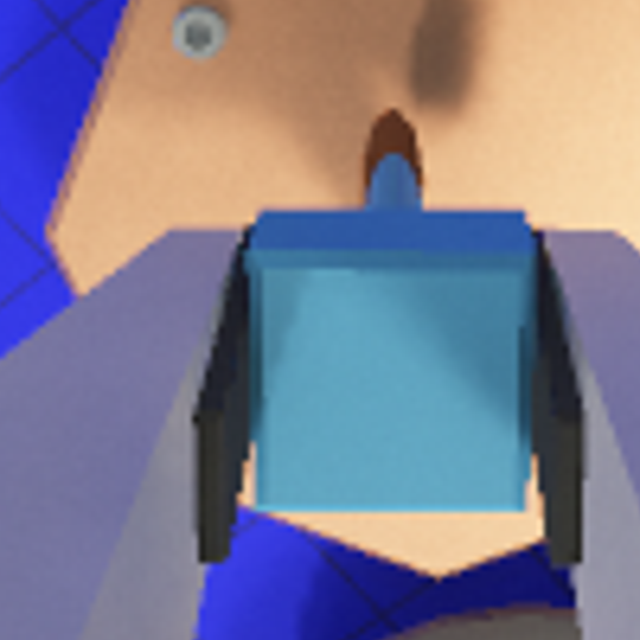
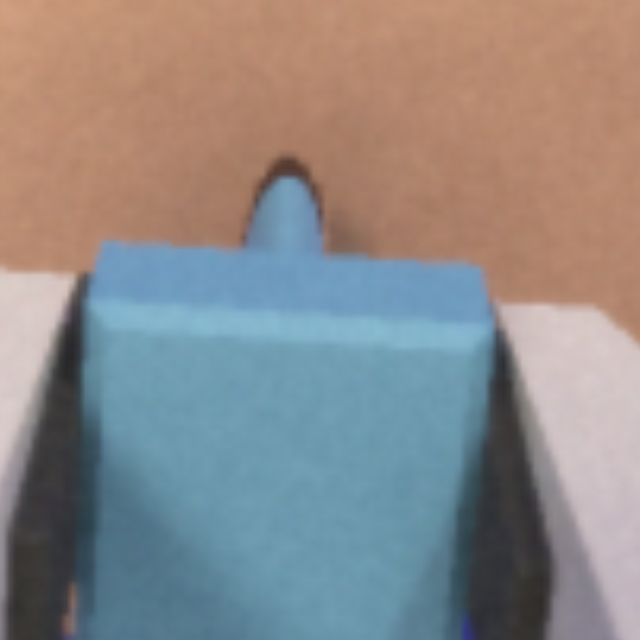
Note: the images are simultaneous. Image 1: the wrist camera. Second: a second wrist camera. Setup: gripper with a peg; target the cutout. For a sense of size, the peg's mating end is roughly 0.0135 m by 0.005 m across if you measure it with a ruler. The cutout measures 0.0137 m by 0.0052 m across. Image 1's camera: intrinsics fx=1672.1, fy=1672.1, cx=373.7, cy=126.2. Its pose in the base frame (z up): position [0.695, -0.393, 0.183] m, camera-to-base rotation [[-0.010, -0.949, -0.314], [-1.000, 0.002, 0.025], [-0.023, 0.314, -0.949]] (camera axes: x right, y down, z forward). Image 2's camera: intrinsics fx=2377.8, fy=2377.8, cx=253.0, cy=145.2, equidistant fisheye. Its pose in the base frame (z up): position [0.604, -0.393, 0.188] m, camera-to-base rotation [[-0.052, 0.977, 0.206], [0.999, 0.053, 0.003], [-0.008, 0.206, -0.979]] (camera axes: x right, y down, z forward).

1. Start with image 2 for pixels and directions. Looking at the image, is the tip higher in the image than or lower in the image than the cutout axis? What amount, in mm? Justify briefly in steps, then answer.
Tip at [281, 279], cutout at [283, 263]
Gap along the axis ≈ 7.9 mm
Pushed straight in, it lands at [281, 247]
Its miss has a component of 16.2 px up in the image
Scale that way ≈ 15.19 px/mm
Offset = 16.2 / 15.19 = 1.1 mm
Final answer: higher, 1.1 mm
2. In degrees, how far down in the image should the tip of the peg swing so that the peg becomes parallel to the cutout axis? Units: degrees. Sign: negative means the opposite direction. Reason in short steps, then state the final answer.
Tip at [281, 279]
30 mm back along its center line: [278, 472]
If it were straight, that would be at [284, 440]
The difference has a component of 32.7 px down in the image
At about 19.43 px/mm, that's 32.7 / 19.43 = 1.7 mm
Its back end leans asin(1.7 / 30) = 3° that way, so its tip points up in the image
Final answer: 3
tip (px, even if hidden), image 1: [393, 225]
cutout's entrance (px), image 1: [392, 182]
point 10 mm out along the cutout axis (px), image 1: [391, 223]
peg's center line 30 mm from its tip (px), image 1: [391, 364]
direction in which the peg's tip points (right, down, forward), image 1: [0.02, -0.26, 0.97]
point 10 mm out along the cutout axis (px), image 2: [284, 305]
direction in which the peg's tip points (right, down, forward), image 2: [0.02, -0.26, 0.97]
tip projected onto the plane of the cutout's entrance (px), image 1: [394, 193]
